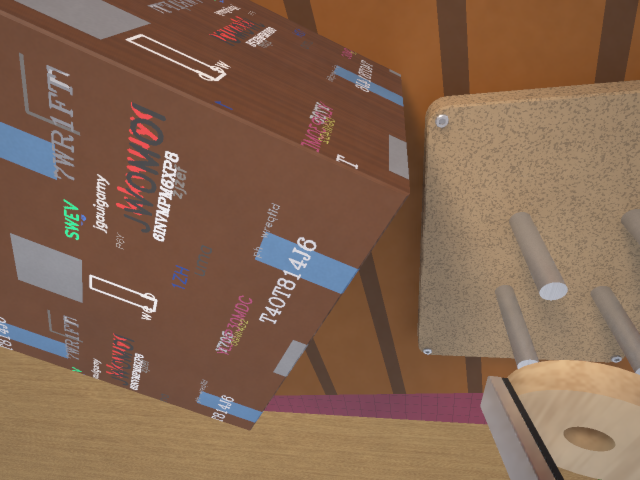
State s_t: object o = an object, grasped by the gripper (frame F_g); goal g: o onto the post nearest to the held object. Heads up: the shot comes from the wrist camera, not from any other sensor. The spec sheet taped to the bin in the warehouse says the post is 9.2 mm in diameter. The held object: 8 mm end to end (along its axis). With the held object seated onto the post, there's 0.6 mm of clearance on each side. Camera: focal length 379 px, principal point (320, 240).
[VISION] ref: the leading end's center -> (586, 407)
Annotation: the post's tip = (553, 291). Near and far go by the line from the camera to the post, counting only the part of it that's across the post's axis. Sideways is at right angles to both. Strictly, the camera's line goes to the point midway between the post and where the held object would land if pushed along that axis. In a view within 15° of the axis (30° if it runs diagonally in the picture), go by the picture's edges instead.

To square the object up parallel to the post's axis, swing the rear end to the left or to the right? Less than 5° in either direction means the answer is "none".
right

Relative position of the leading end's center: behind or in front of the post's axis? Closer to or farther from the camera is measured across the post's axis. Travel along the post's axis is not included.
in front

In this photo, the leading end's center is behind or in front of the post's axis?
in front
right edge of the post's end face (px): (567, 287)
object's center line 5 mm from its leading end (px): (587, 426)
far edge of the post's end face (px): (556, 299)
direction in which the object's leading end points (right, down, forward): [0.42, -0.62, 0.66]
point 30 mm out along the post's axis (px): (586, 362)
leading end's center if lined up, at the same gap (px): (615, 424)
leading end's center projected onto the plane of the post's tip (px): (531, 277)
